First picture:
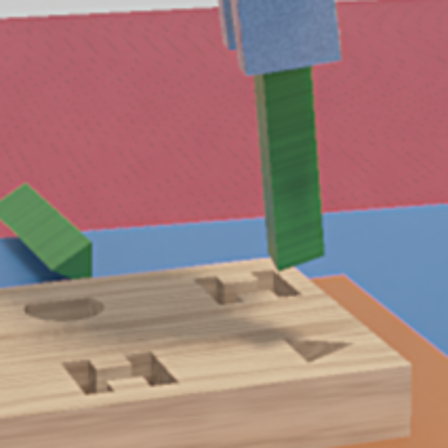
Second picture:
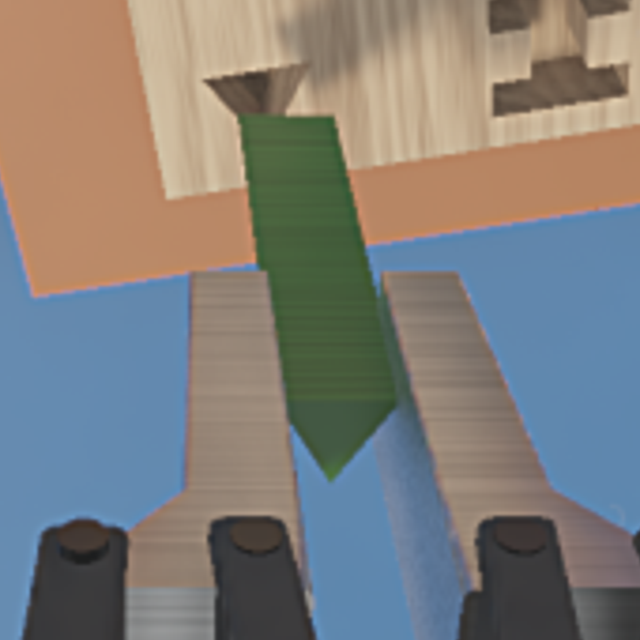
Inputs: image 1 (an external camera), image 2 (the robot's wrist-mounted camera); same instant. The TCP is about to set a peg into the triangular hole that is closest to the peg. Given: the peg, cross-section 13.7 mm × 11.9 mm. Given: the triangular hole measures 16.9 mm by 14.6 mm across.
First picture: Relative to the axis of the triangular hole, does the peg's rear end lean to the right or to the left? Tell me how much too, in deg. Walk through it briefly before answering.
Tip at [290, 260]
30 mm back along its center line: [280, 130]
If it were straight, that would be at [290, 129]
The difference has a component of 10.2 px to the left
At about 4.59 px/mm, that's 10.2 / 4.59 = 2.2 mm
Its rear end leans asin(2.2 / 30) = 4° that way, so its tip points to the right
Answer: Left, 4 degrees
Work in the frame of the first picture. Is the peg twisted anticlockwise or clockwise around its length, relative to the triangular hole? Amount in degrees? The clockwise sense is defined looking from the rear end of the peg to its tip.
Clockwise, 10 degrees
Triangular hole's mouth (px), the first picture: [315, 348]
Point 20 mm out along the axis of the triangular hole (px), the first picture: [315, 262]
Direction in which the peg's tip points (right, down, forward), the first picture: [0.07, 0.96, 0.29]
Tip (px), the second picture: [284, 140]
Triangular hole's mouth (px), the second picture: [259, 97]
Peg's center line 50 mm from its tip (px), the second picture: [321, 346]
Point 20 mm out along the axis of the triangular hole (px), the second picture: [271, 170]
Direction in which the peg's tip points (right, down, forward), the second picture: [-0.01, -0.58, 0.82]
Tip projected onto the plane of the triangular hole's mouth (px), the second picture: [271, 66]
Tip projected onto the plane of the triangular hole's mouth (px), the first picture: [290, 347]
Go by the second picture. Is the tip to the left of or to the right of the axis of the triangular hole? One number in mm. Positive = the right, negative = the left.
2.4
